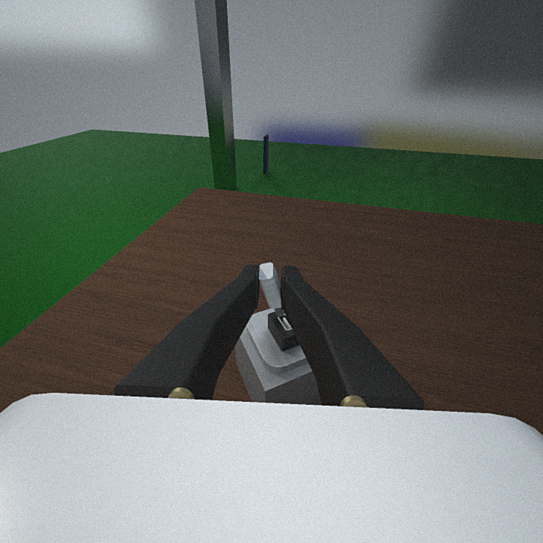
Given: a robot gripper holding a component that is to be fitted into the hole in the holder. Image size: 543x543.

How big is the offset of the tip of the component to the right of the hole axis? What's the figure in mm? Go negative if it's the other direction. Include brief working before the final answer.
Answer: Tip at (280, 310), hole at (285, 321)
Gap along the axis ≈ 5.0 mm
Pushed straight in, it lands at (279, 314)
Its miss has a component of 6.5 px to the left
Scale that way ≈ 1.4 px/mm
Offset = 6.5 / 1.4 = 4.6 mm
=> -4.6
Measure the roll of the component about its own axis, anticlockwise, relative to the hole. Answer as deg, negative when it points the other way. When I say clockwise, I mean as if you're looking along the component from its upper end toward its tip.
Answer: -27
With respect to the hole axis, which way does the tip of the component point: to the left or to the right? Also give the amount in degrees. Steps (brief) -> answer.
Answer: Tip at (280, 310)
30 mm back along its center line: (270, 282)
If it were straight, that would be at (282, 277)
The difference has a component of 12.0 px to the left
At about 1.55 px/mm, that's 12.0 / 1.55 = 7.7 mm
Its upper end leans asin(7.7 / 30) = 15° that way, so its tip points to the right
=> Right, 15°
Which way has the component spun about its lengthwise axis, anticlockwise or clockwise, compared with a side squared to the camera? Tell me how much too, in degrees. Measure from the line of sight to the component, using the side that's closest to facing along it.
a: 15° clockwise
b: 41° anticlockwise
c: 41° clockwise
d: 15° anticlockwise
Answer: a
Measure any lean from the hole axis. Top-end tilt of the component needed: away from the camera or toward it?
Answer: The top end needs tilting 8° away from the camera.
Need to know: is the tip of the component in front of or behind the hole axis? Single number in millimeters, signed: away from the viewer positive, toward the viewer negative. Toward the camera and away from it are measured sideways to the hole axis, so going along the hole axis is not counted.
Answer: +6.3
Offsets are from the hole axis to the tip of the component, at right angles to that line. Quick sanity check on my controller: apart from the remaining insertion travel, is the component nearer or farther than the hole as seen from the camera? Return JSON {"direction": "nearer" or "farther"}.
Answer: {"direction": "farther"}
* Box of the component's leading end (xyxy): [277, 303, 283, 317]
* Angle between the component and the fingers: 63°
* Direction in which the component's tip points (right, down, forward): [0.27, 0.68, 0.68]
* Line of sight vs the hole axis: 42°
